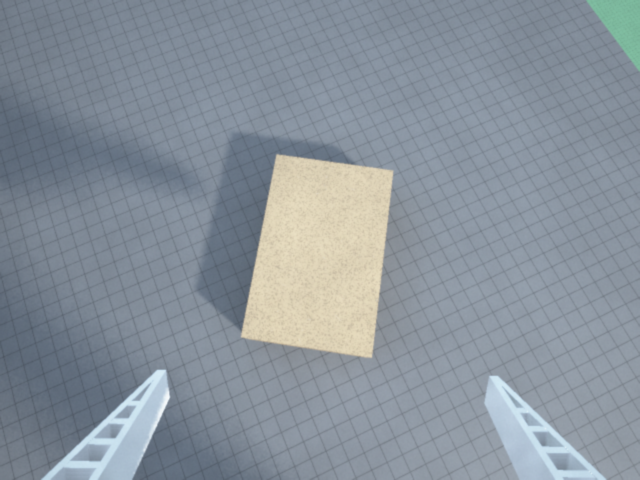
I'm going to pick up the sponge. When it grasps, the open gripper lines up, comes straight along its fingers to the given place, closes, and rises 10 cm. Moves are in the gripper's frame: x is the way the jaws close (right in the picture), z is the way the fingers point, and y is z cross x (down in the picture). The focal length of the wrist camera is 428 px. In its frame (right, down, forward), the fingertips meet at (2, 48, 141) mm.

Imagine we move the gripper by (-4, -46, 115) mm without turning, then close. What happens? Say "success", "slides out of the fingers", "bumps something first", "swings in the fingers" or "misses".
misses
